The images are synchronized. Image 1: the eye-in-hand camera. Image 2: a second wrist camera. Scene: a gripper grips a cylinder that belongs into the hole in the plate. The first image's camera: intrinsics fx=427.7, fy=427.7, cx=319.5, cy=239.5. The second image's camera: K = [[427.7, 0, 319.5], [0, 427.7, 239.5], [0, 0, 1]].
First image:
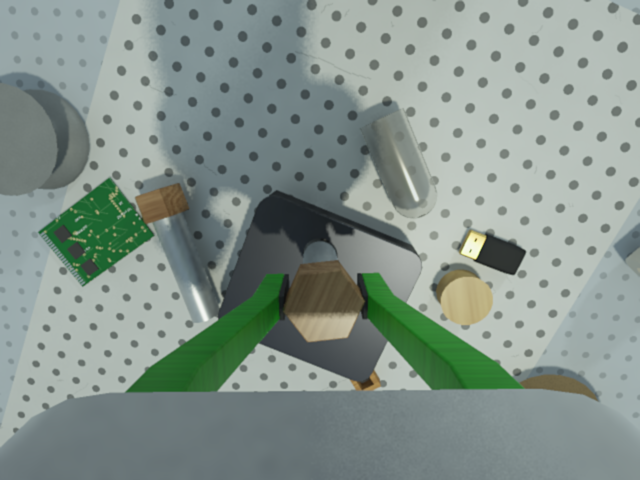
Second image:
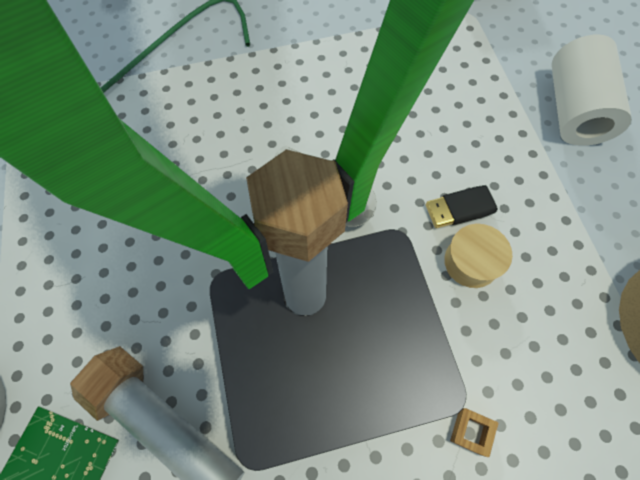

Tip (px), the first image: [319, 257]
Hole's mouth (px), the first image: [320, 255]
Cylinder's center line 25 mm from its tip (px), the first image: [320, 267]
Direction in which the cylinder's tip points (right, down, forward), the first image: [-0.02, -0.17, 0.99]
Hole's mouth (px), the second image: [304, 295]
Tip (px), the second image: [305, 295]
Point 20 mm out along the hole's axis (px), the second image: [301, 282]
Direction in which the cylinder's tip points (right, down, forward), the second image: [0.00, 0.47, 0.88]
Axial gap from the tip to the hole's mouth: 2.0 mm
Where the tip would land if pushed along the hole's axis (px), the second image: [305, 296]
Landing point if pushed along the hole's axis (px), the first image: [320, 256]

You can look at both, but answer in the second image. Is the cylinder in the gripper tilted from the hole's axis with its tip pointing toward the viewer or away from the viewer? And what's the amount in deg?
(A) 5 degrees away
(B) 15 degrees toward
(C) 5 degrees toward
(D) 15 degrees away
C

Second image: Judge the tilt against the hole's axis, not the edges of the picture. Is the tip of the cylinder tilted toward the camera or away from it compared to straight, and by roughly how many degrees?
Toward the camera, 5°

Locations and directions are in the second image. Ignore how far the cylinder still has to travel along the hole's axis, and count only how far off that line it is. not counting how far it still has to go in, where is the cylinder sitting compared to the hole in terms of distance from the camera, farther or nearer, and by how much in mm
nearer, 0.9 mm

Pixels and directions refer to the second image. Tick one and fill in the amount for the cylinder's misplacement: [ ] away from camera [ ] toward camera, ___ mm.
Toward camera, 0.9 mm

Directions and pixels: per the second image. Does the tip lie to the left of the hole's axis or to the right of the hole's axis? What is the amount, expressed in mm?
0.4 mm right
